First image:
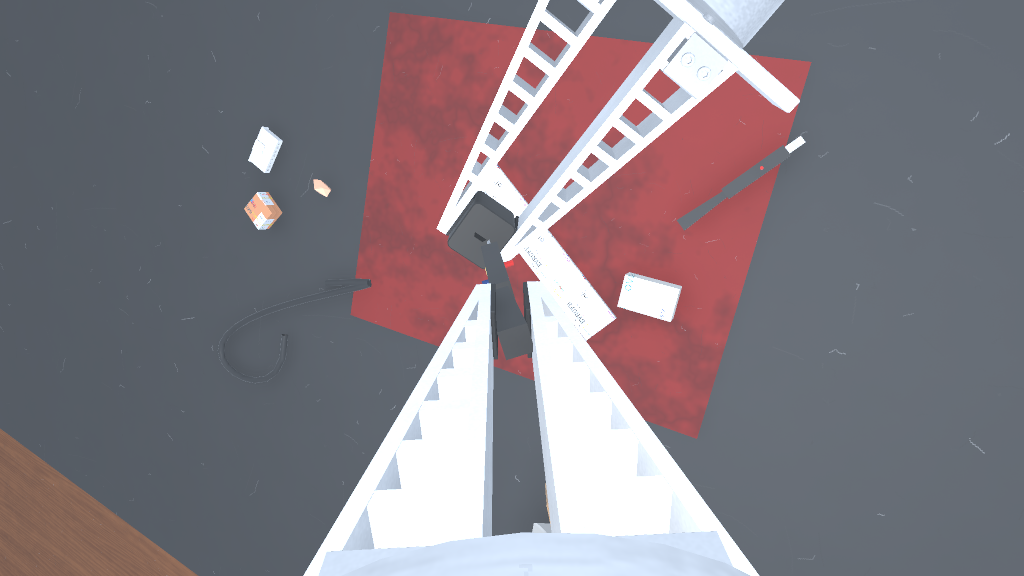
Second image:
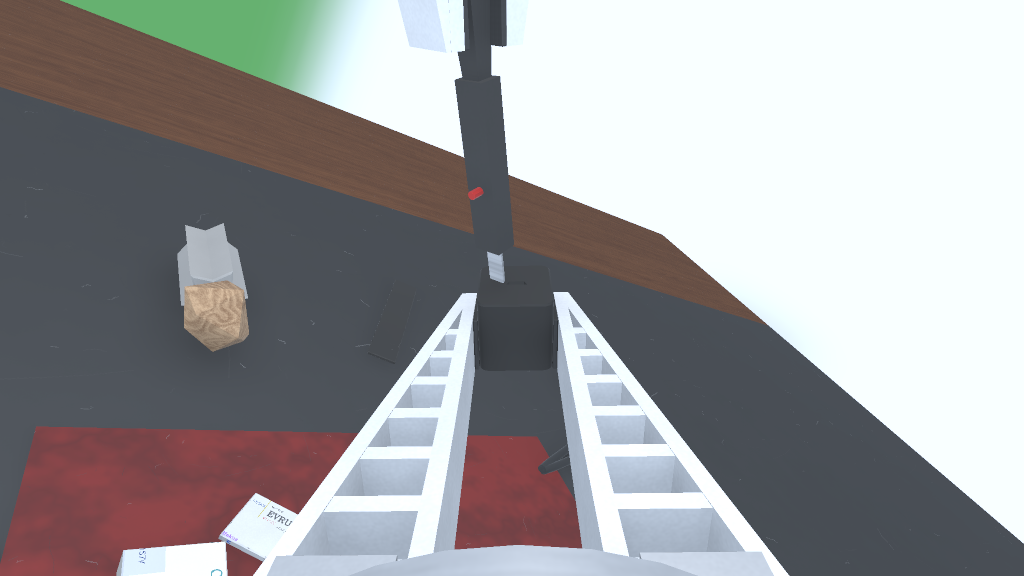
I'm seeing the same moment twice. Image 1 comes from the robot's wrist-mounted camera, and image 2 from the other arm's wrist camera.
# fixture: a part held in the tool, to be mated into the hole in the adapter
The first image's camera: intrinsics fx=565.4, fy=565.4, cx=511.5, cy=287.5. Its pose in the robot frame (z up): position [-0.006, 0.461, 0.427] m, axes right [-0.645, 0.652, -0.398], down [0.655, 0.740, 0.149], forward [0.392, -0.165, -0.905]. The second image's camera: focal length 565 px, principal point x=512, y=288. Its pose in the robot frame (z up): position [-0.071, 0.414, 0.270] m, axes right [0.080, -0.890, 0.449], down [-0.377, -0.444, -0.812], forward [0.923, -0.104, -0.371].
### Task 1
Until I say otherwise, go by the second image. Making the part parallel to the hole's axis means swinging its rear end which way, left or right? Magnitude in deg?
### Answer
Right, 4°
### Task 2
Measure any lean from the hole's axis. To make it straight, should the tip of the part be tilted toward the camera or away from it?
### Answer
The tip should be tilted 4° toward the camera.
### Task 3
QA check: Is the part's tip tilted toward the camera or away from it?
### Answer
The tip is tilted 4° away from the camera.
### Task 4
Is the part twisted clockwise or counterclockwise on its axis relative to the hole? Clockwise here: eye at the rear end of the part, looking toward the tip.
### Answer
Clockwise
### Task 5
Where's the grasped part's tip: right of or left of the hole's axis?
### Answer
Left
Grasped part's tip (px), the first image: x=489, y=245
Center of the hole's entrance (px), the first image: x=479, y=237
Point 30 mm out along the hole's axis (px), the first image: x=477, y=261
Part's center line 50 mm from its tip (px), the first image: x=501, y=286
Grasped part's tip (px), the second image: x=498, y=279
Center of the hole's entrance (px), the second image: x=516, y=282
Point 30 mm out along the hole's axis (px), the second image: x=515, y=184
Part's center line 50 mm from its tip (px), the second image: x=480, y=108
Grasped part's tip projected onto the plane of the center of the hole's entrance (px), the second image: x=498, y=282
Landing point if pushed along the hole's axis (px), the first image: x=489, y=244
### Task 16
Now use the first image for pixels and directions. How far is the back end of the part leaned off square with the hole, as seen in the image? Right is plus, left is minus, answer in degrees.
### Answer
5°
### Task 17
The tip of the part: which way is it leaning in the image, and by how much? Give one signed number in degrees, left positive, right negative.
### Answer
5°
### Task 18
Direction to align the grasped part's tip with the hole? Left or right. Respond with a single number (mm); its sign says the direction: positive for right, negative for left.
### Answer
-4
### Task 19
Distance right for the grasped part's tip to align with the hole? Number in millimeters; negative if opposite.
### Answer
-4
